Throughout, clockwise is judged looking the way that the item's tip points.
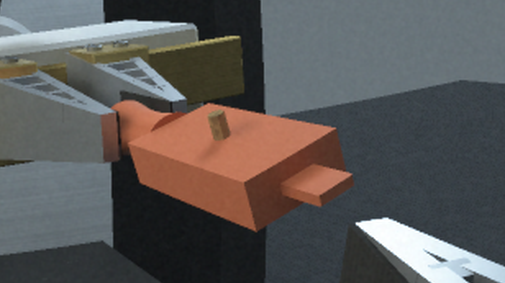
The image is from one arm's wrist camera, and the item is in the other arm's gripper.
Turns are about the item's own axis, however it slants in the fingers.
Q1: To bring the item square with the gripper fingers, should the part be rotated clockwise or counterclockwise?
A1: counterclockwise
